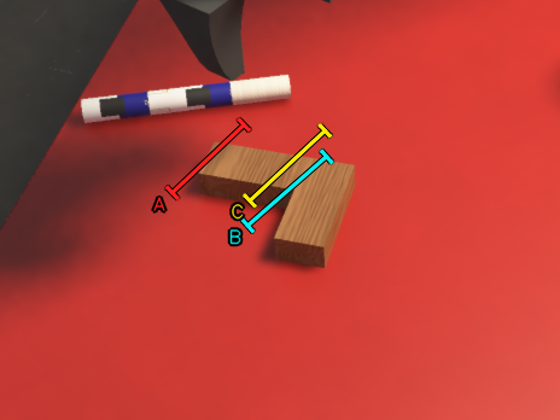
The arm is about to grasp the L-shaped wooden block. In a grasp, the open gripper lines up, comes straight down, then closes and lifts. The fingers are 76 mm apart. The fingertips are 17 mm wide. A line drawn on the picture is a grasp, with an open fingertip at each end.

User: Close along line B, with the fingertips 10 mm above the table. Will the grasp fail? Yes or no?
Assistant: No
